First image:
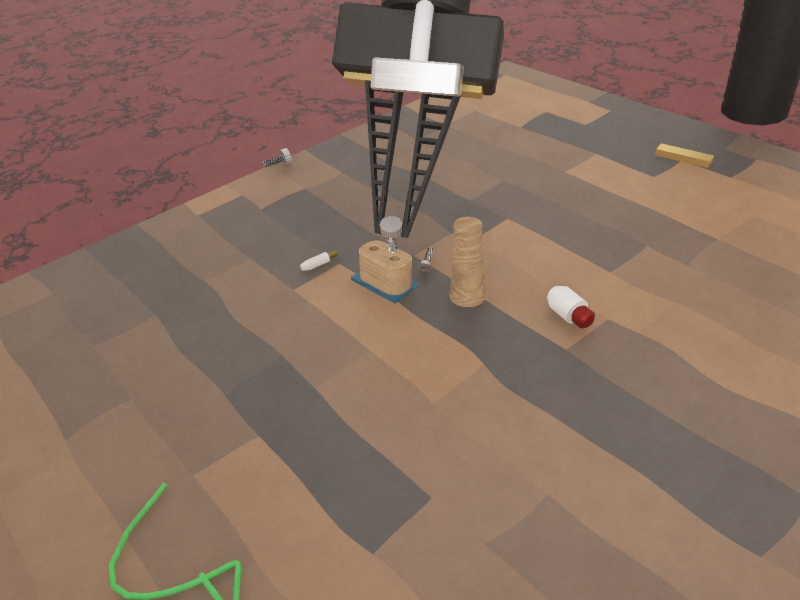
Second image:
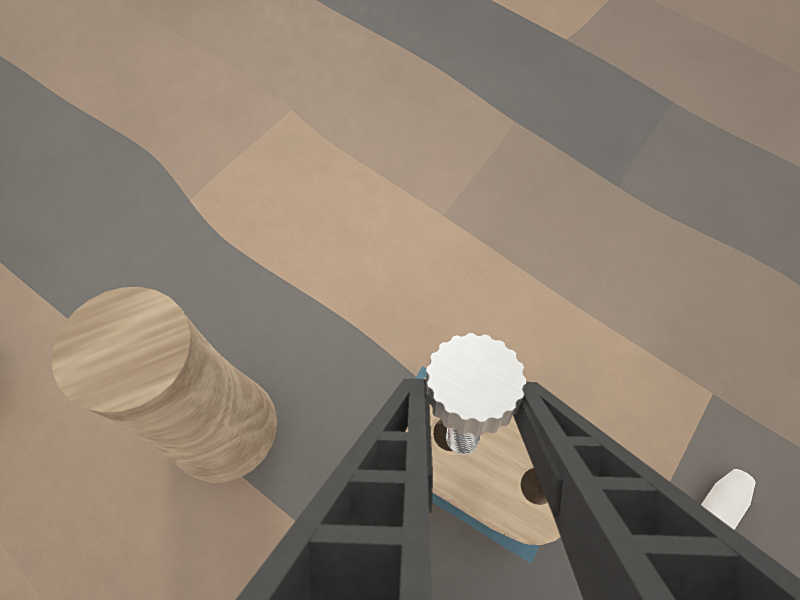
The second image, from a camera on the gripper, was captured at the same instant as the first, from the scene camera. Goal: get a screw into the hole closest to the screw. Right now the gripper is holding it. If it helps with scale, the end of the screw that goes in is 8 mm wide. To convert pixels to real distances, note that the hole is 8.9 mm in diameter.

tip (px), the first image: (392, 249)
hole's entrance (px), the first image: (394, 257)
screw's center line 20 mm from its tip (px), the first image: (391, 234)
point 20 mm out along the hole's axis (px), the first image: (394, 238)
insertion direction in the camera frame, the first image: [-0.01, 0.81, 0.59]
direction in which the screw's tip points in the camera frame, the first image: [0.04, 0.60, 0.80]
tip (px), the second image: (462, 439)
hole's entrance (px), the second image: (450, 433)
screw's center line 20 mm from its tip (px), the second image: (470, 403)
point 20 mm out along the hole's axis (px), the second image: (459, 425)
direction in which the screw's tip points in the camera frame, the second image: [0.01, 0.59, 0.80]
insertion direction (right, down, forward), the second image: [-0.01, 0.33, 0.95]
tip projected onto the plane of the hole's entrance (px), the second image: (459, 441)
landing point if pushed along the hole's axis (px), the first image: (392, 256)
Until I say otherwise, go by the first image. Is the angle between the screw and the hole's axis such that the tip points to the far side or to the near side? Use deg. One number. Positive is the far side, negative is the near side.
17
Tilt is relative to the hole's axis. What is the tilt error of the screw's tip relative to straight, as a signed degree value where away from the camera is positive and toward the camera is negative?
+17°
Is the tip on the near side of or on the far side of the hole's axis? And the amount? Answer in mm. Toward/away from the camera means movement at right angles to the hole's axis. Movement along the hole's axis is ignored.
far side, 2.5 mm
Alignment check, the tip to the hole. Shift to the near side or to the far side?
near side
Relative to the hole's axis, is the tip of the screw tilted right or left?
right
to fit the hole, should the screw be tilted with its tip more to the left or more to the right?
left
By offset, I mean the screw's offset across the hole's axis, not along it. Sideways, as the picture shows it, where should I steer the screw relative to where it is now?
Further right
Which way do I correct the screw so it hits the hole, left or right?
right
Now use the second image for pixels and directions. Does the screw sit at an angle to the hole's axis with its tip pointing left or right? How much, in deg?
right, 1°
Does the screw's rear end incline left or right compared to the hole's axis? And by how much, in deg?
left, 1°
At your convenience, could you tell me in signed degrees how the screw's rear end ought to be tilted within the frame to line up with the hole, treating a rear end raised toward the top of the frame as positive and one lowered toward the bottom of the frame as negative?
-17°
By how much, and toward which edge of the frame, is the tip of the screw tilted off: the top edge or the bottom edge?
17° toward the bottom edge
